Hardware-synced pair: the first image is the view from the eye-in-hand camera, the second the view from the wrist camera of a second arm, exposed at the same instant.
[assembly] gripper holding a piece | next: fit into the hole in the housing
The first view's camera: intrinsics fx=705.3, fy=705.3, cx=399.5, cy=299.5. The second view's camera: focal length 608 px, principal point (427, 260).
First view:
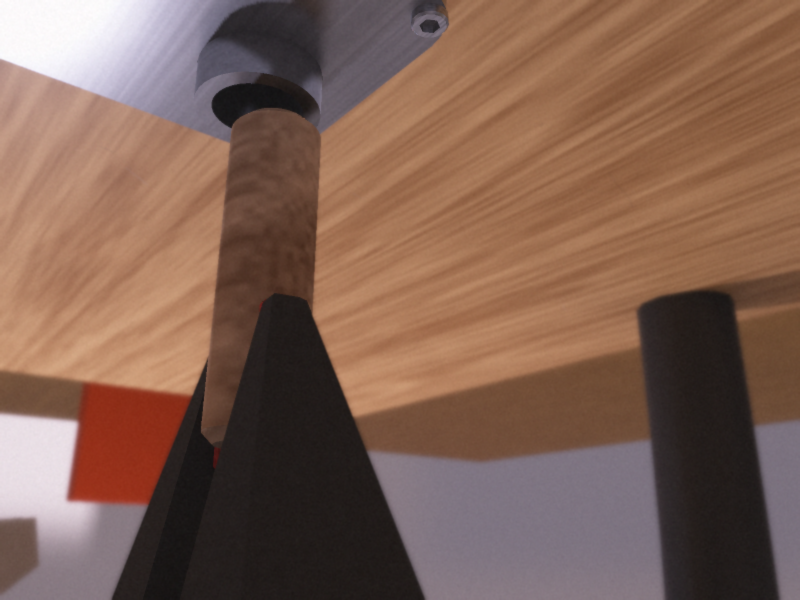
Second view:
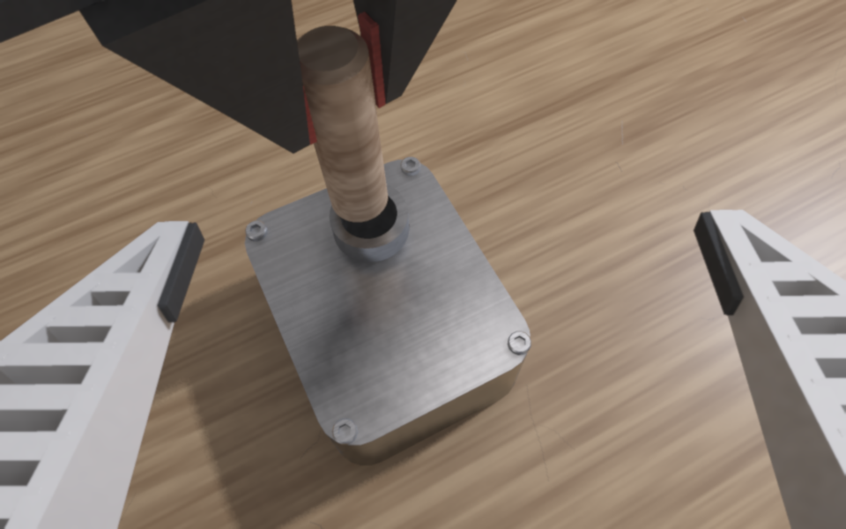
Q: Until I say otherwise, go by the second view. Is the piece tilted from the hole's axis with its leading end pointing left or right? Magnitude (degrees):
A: right, 1°

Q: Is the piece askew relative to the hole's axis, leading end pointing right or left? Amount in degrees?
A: right, 1°

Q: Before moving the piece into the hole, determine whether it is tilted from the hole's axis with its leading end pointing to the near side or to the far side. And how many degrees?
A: far side, 1°

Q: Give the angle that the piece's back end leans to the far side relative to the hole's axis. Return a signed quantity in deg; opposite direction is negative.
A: -1

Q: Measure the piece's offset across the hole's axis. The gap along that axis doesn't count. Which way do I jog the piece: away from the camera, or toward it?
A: toward

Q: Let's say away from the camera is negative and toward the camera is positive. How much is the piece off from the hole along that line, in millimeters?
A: -3.6 mm
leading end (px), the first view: (277, 128)
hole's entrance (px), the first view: (258, 111)
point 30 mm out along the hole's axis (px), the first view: (247, 251)
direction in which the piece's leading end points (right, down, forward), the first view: [0.00, -0.94, 0.35]
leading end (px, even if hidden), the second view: (360, 200)
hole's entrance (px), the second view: (368, 213)
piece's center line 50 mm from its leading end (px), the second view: (335, 87)
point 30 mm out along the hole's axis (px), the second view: (358, 154)
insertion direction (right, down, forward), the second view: [0.01, 0.46, 0.89]
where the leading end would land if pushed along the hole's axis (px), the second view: (360, 205)
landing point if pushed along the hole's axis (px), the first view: (277, 116)

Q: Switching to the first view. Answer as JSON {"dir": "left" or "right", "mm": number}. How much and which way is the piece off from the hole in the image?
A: {"dir": "right", "mm": 3.9}

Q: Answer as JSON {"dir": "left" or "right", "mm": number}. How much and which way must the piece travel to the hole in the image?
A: {"dir": "left", "mm": 3.9}
